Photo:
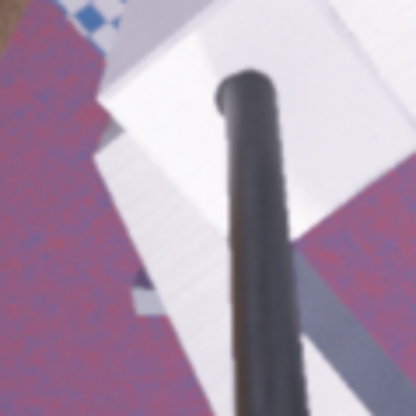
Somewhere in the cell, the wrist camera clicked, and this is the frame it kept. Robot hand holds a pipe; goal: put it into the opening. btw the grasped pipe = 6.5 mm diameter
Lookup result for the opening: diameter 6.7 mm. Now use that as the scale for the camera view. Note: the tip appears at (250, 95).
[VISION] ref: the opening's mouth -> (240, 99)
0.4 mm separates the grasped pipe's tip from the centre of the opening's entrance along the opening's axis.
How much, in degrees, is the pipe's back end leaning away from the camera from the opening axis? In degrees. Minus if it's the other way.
0
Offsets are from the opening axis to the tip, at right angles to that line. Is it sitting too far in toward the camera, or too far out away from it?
Too far in toward the camera
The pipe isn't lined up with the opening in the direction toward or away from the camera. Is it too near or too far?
Too near
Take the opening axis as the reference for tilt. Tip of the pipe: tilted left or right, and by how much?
Left by 4°
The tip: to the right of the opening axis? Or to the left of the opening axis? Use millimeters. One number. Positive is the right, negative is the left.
1
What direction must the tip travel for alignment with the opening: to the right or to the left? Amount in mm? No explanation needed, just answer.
Left, 1 mm
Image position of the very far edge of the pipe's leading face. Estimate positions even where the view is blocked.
(247, 120)
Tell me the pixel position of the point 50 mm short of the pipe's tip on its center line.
(264, 299)
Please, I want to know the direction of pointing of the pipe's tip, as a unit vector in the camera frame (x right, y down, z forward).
[-0.05, -0.61, 0.79]
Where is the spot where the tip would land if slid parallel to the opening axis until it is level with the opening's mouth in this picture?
(250, 93)
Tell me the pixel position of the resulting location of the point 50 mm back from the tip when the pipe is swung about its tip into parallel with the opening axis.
(231, 300)
